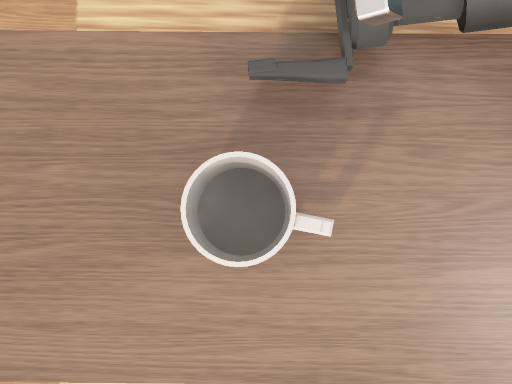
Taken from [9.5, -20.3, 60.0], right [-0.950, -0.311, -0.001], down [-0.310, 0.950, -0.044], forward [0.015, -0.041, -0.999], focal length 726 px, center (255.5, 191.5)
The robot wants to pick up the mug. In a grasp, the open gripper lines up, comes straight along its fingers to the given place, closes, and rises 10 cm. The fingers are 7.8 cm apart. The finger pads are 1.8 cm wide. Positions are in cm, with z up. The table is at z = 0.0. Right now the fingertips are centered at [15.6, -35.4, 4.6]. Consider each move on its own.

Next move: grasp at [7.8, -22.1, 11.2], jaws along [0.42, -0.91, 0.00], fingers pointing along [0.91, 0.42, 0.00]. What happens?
It slips out as the fingers close.

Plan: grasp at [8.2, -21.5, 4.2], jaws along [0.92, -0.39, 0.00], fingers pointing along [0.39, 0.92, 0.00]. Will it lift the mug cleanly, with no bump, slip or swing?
No.

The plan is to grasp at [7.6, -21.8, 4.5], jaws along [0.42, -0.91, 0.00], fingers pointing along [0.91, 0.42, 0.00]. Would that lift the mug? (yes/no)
yes
